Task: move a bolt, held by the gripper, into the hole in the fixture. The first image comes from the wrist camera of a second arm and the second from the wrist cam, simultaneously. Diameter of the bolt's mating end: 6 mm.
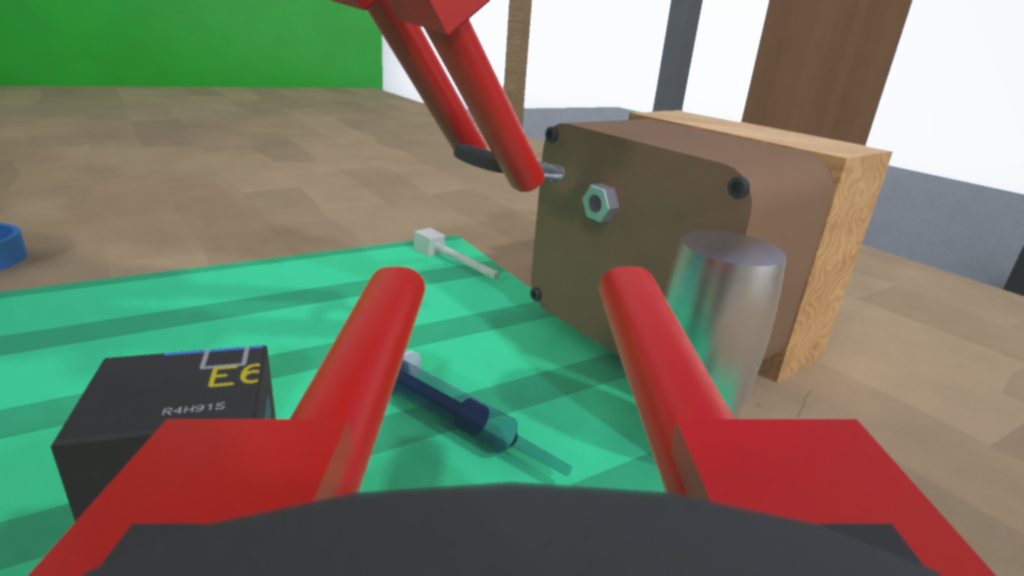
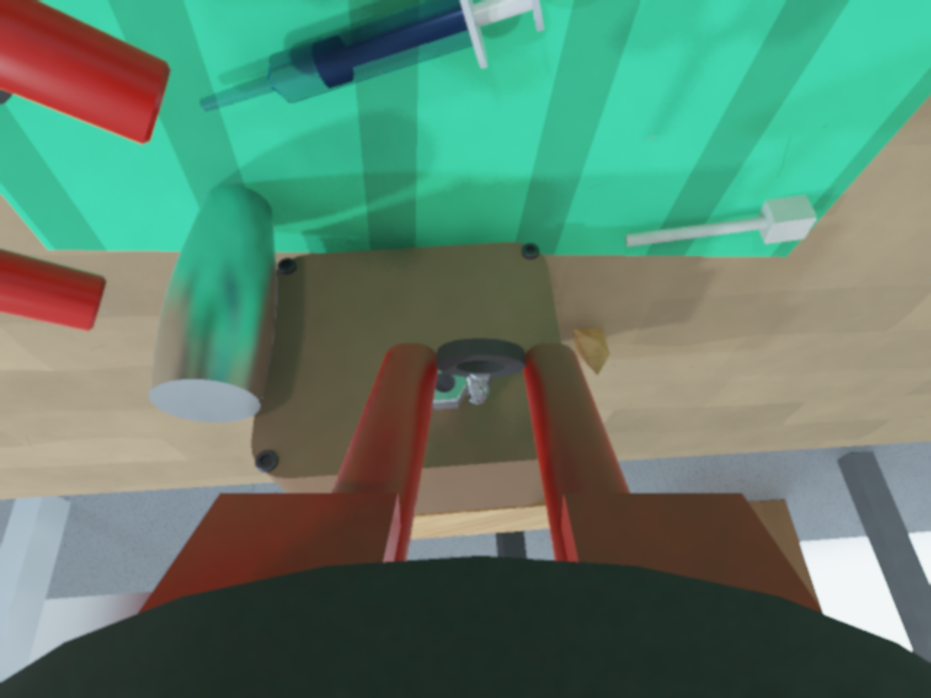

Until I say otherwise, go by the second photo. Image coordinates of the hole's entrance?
x=444, y=382

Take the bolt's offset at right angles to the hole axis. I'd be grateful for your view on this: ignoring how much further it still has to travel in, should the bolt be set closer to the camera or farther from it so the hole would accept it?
farther

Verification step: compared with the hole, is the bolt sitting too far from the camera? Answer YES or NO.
NO

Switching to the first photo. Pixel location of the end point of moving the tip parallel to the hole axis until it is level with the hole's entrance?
x=580, y=171

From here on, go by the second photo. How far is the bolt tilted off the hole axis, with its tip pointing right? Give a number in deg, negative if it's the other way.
0

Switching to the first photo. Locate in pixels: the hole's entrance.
x=594, y=203

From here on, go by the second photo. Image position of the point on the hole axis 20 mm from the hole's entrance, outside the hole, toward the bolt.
x=440, y=348

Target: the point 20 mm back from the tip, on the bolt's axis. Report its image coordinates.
x=479, y=375

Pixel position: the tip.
x=477, y=393

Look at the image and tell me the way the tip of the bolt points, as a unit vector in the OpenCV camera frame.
[-0.02, 0.26, 0.96]

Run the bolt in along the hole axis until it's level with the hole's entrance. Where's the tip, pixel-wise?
x=477, y=409

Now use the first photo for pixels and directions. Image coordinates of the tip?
x=558, y=174

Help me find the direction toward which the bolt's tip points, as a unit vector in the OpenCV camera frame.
[0.76, 0.02, 0.65]

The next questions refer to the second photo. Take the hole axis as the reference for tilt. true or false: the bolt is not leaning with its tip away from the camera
false

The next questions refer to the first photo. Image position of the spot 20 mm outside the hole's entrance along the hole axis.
x=554, y=210
